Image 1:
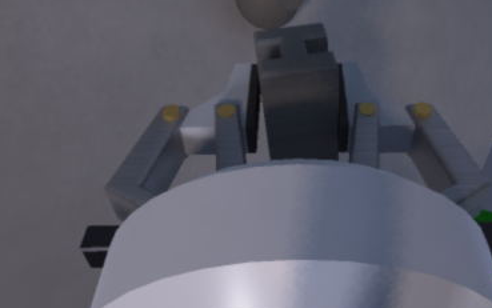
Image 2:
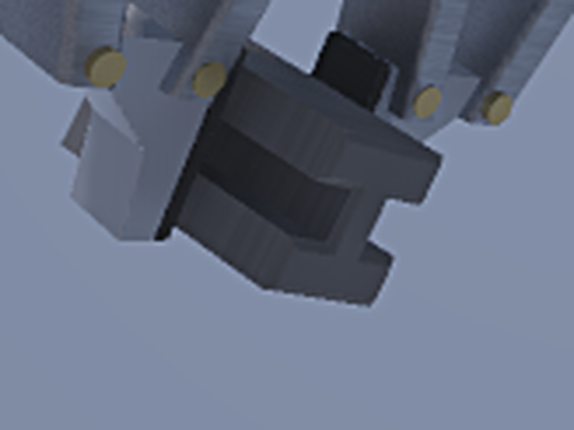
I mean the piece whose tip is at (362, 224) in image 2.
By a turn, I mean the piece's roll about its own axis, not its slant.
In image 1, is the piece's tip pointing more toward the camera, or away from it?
Away
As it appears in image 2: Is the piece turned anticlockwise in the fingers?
No
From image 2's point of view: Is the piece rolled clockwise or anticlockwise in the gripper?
Clockwise
